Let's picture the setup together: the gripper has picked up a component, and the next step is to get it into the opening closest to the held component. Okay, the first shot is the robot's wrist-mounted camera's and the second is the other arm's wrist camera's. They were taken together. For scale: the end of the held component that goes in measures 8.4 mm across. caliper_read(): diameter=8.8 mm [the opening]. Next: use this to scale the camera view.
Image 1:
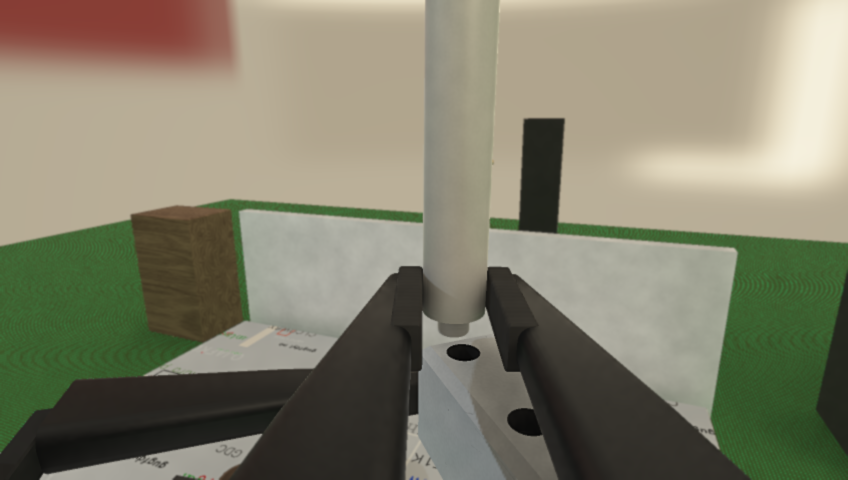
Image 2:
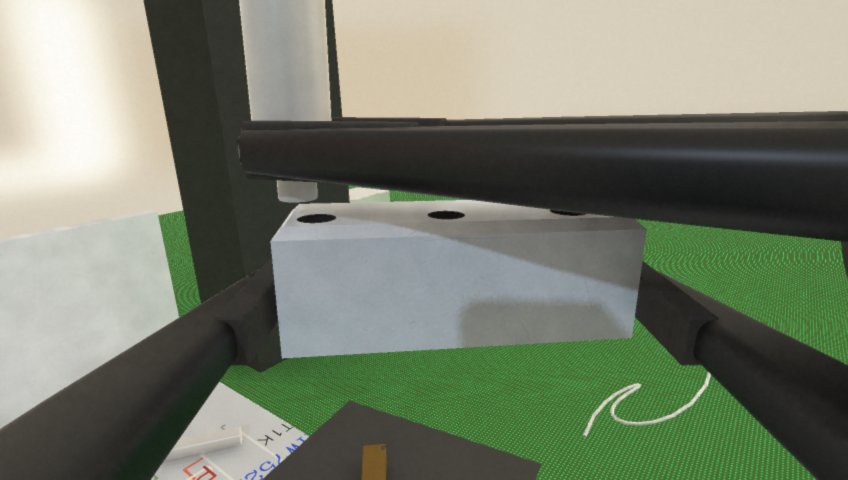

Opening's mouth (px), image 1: (463, 352)
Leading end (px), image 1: (453, 330)
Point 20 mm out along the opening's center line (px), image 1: (465, 279)
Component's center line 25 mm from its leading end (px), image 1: (455, 238)
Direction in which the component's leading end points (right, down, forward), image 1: [-0.01, 0.96, 0.28]
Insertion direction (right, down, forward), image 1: [-0.01, 0.96, 0.28]
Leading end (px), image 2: (298, 198)
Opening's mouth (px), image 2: (316, 218)
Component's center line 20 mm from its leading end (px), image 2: (290, 103)
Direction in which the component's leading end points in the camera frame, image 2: [0.00, 0.96, 0.28]
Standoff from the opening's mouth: 4.9 mm
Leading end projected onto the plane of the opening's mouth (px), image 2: (300, 220)
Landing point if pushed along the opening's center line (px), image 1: (452, 346)
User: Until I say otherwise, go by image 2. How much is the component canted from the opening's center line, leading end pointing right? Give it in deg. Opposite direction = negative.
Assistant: 0
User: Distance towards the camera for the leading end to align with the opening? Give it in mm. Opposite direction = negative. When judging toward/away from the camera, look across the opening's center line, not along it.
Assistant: -0.9
